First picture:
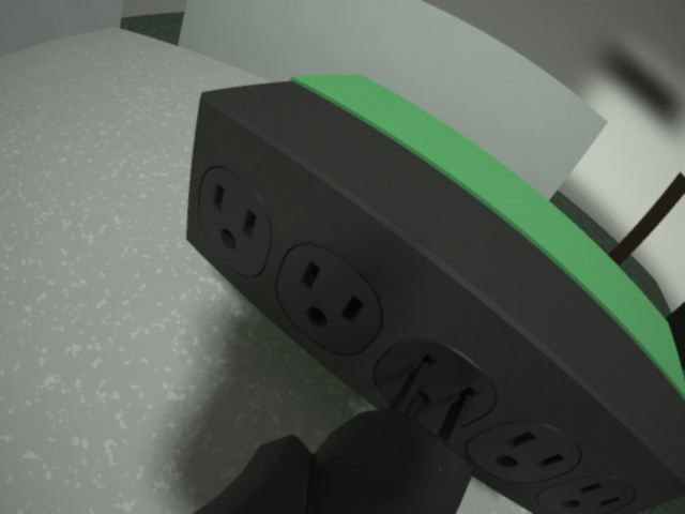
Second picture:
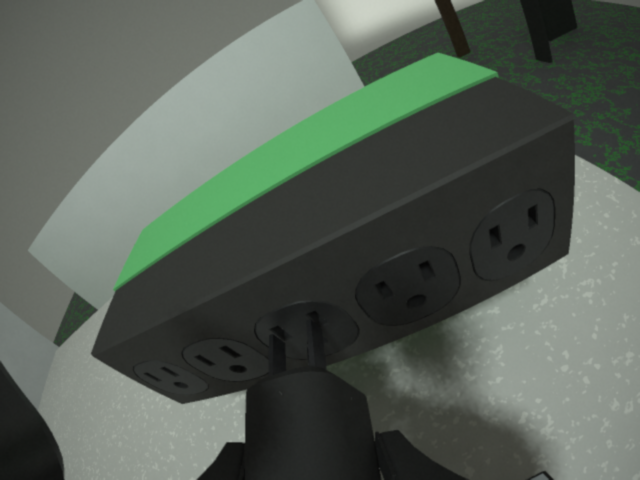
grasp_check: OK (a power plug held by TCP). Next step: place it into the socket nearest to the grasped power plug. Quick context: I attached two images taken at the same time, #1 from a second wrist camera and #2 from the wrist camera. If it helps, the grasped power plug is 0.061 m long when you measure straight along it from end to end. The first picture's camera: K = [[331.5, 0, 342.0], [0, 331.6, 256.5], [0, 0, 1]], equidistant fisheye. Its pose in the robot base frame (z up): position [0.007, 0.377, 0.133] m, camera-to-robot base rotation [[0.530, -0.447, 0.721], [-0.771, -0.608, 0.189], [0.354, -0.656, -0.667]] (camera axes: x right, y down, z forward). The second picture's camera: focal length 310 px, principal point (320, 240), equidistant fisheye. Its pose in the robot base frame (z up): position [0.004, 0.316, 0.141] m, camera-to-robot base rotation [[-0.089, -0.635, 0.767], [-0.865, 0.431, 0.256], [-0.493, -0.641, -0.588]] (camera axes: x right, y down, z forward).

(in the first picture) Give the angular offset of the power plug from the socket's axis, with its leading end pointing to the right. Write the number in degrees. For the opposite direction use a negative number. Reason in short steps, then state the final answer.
Leading end at (429, 393)
30 mm back along its center line: (366, 501)
If it were straight, that would be at (366, 501)
The difference has a component of 0.5 px to the right
At about 5.22 px/mm, that's 0.5 / 5.22 = 0.1 mm
Its tail end leans asin(0.1 / 30) = 0° that way
Answer: 0
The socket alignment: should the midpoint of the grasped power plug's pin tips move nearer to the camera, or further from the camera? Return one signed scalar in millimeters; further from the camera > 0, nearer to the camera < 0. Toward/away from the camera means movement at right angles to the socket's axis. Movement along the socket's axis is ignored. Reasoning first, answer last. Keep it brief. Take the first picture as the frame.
The first picture: leading end at (429, 393), socket at (430, 389)
The second picture: leading end at (304, 338), socket at (307, 334)
Let g be the gap along the axis, d the offset away from the first picture's camera, and s the offset to the right in the first picture
s ≈ -0.1 mm
In the first picture it looks 0.9 mm out along the axis: 0.8 g + 0.6 d = 0.9
In the second picture it looks -1.2 mm across the axis (right is positive): 0.75 d + 0.67 s = -1.2
Solving: g = 2.3 mm, d = -1.5 mm
Answer: +1.5
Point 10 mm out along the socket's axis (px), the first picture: (414, 420)
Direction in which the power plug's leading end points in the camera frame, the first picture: [0.53, -0.45, 0.72]
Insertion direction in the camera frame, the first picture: [0.53, -0.45, 0.72]
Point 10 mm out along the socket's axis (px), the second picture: (310, 362)
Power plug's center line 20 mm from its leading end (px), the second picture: (309, 400)
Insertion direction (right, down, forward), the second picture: [-0.09, -0.64, 0.77]
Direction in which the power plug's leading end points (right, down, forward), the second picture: [-0.09, -0.63, 0.77]
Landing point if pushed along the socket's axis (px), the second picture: (304, 332)
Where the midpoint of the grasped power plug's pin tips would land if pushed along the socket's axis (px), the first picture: (432, 386)
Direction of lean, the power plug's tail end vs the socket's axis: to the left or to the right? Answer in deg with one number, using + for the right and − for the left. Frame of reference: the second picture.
0
